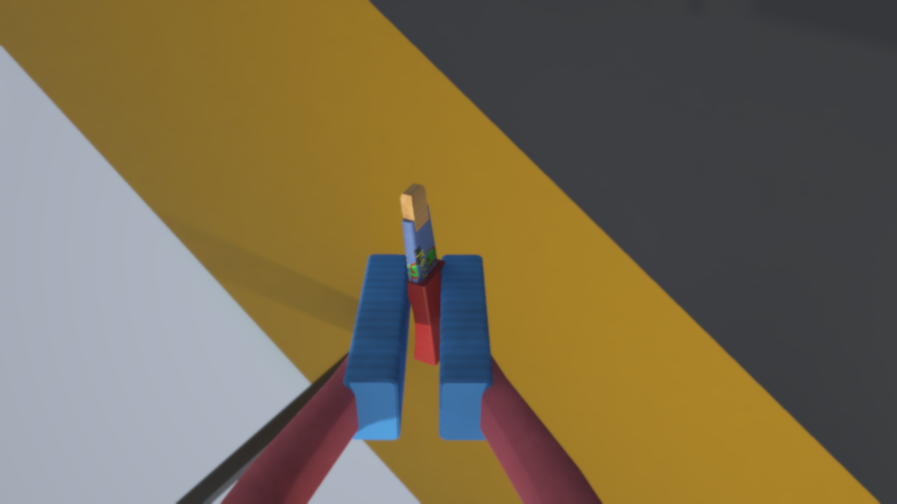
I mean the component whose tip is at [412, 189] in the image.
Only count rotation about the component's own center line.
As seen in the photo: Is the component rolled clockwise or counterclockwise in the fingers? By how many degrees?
Clockwise, 29°

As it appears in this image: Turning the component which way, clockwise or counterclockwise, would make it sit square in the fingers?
Counterclockwise
